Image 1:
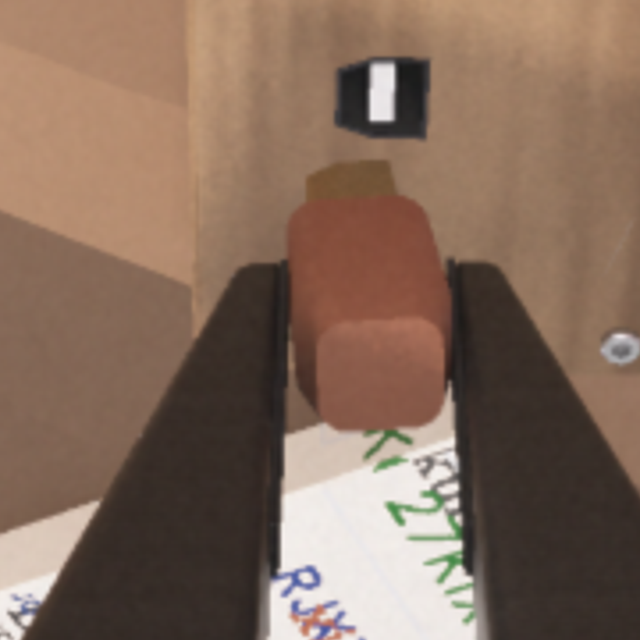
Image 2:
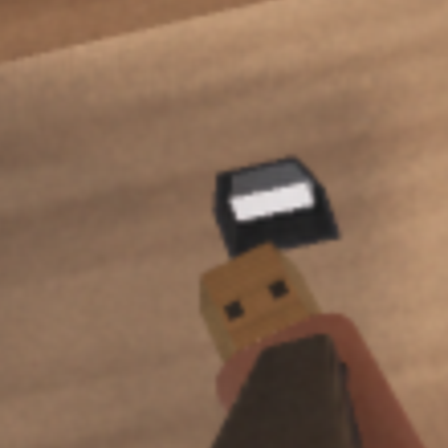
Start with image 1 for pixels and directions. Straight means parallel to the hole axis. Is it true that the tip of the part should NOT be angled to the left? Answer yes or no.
yes
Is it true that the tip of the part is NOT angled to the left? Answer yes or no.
no
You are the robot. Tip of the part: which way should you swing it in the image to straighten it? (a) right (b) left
a
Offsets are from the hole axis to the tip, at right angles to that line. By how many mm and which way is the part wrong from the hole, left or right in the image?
3.2 mm left
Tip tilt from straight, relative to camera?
19° away from the camera.
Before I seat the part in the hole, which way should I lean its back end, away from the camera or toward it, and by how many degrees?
Away from the camera, by 19 degrees.
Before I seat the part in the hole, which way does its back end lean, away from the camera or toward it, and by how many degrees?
Toward the camera, by 19 degrees.
